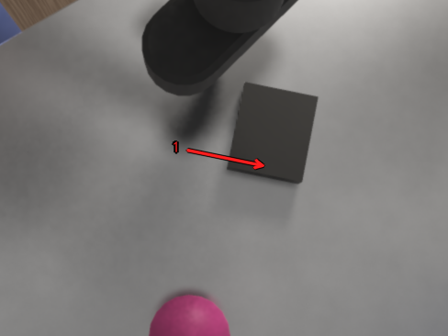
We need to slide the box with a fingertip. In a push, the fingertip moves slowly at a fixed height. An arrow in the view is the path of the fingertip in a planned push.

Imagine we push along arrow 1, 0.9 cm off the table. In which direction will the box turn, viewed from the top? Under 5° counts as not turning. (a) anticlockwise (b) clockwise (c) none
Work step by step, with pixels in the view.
The push goes from [188, 150] to [262, 165].
In the view, it goes mostly right.
The center of mass is at [271, 133].
The push's line passes below the center of mass.
Pushing right, below the center of mass, turns it counterclockwise.
Answer: a
